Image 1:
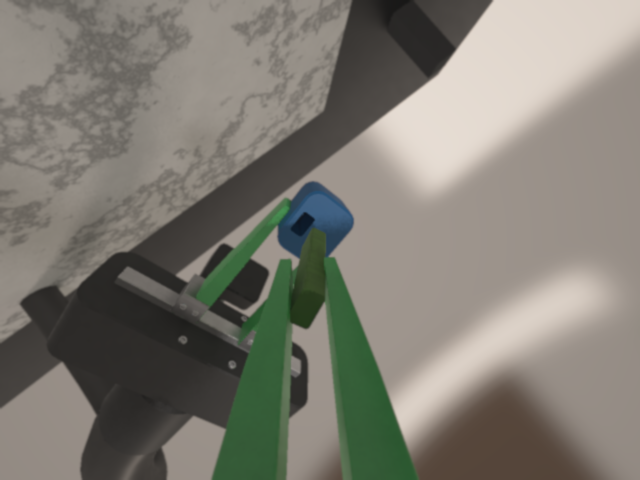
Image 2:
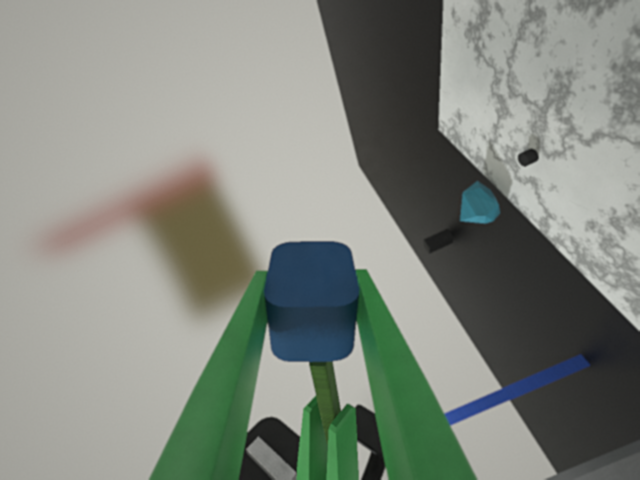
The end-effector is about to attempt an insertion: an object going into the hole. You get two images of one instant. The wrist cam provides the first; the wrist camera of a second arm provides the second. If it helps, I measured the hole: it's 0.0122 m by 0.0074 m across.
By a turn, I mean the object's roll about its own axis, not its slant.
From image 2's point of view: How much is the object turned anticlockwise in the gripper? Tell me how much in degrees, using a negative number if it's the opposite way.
28

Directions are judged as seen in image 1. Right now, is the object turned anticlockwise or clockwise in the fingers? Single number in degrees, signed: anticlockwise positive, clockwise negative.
-28

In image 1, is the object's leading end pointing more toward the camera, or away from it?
Away

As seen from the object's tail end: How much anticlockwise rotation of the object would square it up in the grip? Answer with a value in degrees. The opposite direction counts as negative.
28
